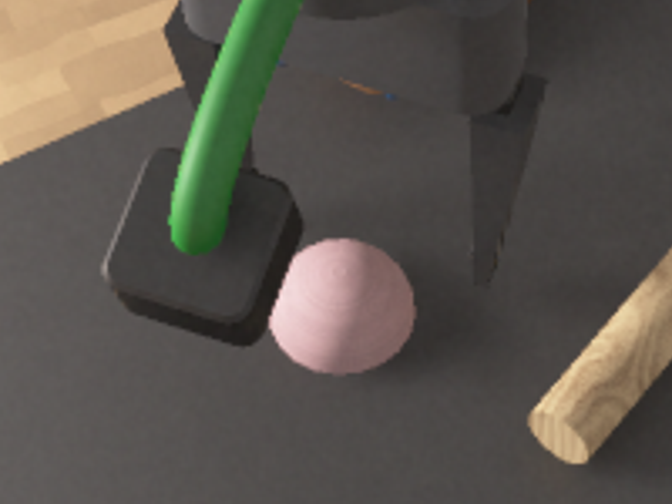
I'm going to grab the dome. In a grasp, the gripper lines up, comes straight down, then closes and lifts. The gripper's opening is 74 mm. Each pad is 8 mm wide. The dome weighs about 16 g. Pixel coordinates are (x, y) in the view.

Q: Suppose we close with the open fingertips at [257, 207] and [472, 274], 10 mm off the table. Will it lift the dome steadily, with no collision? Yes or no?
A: No
